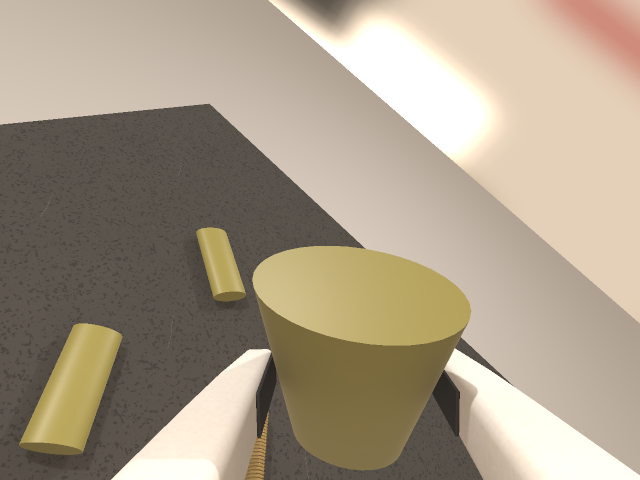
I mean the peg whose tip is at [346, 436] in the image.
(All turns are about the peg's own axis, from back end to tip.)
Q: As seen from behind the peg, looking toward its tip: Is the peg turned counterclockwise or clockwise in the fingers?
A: clockwise
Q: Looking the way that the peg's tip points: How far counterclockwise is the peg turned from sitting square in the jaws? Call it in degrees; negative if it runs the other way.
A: -13
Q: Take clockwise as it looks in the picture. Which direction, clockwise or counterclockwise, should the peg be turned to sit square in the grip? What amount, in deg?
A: 13 deg counterclockwise
